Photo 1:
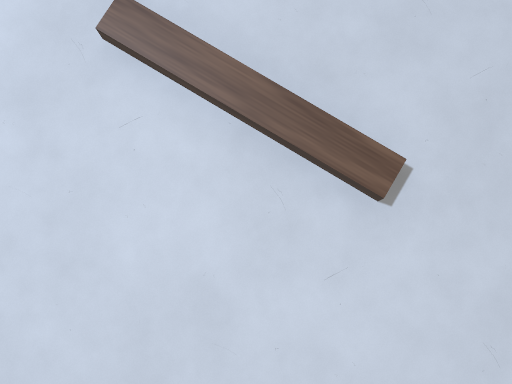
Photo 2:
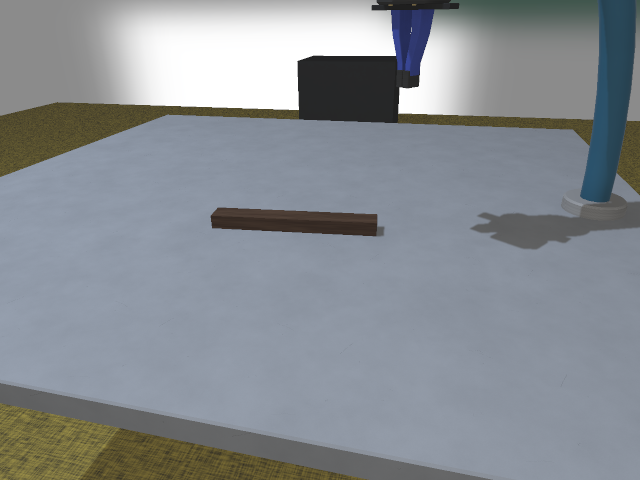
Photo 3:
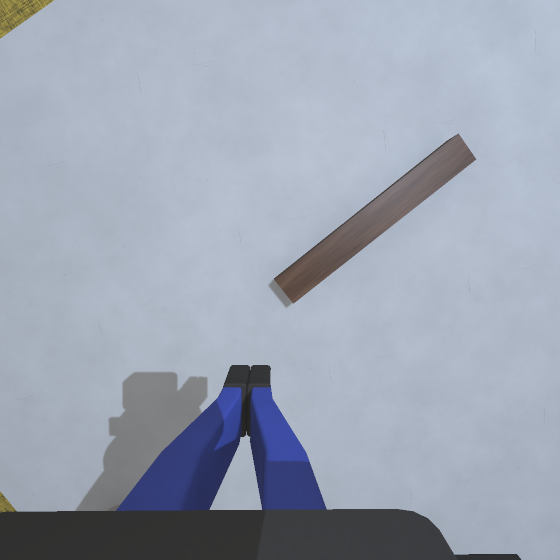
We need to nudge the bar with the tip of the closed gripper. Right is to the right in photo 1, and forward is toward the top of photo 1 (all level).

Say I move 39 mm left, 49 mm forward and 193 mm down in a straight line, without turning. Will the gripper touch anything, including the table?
Yes.
